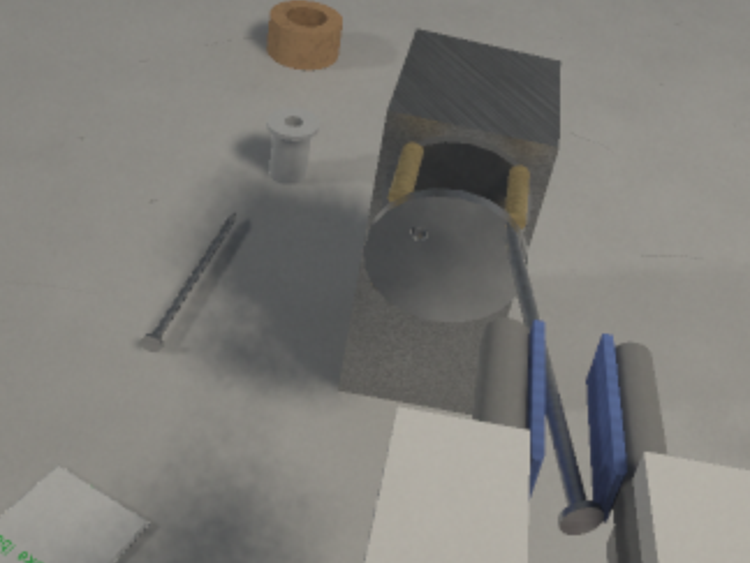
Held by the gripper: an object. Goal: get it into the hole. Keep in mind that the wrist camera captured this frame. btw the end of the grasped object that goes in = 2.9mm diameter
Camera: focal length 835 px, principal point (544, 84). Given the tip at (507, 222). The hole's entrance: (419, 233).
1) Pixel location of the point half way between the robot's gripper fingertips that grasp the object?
(565, 349)
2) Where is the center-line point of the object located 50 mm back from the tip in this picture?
(564, 450)
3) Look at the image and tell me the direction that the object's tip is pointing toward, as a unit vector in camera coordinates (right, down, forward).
[-0.20, -0.53, 0.82]
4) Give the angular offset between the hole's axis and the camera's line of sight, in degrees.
41°
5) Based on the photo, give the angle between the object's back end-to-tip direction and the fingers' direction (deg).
14°
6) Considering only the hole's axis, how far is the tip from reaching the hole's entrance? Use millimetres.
14.1 mm
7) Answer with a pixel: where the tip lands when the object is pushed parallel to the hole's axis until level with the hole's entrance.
(511, 179)
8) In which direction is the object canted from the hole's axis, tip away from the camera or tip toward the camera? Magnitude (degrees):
Toward, 1°
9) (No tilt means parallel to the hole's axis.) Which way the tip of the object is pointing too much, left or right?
It points too much to the left.
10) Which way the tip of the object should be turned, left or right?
It should be turned to the right.
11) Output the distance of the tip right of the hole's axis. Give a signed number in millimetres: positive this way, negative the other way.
17.6
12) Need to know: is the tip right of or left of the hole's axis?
Right
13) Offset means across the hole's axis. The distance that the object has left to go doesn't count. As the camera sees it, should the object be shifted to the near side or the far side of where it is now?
the far side
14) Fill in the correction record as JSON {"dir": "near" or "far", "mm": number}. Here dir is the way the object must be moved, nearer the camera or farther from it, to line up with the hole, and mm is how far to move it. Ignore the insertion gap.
{"dir": "far", "mm": 18.4}
